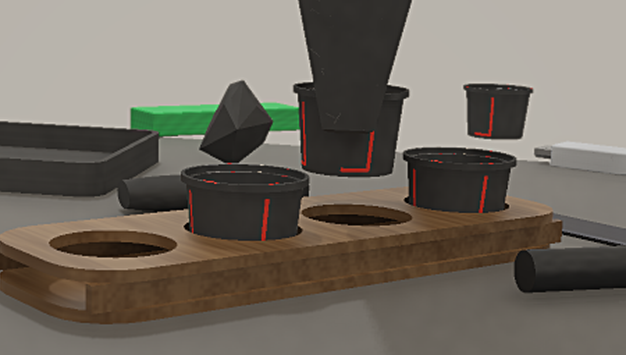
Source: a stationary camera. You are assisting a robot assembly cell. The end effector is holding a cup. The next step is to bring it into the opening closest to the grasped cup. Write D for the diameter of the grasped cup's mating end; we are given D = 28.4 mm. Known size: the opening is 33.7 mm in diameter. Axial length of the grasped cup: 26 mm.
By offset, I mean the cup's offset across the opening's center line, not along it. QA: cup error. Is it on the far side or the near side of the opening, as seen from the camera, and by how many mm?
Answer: Far side, 17.3 mm
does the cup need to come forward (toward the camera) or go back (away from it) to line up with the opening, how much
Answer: forward, 17.3 mm
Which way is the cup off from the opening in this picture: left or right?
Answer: left
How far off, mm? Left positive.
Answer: 3.6 mm
